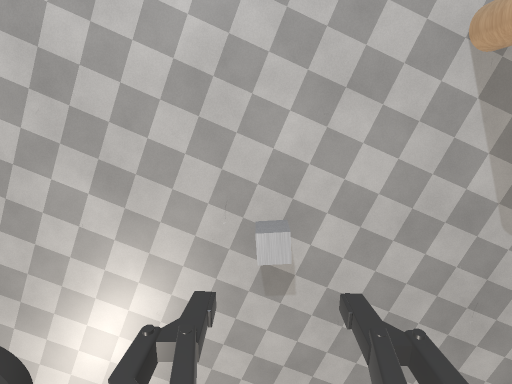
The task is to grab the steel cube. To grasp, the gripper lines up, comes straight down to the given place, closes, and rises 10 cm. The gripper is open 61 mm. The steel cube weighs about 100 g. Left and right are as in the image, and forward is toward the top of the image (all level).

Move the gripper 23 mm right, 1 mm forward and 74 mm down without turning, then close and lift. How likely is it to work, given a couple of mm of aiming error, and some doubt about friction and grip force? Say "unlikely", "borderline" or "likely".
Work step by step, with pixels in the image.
Open fingertips: [261, 237] and [343, 238]
Their height above the table: 3 mm
Way in: a finger hits the steel cube at [259, 255].
Answer: unlikely

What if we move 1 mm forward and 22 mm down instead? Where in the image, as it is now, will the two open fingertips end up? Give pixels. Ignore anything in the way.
[221, 274] and [329, 275]

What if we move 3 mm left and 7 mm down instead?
[213, 290] and [330, 292]

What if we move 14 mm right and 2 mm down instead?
[245, 297] and [367, 298]

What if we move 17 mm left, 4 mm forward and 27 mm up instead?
[163, 332] and [314, 335]
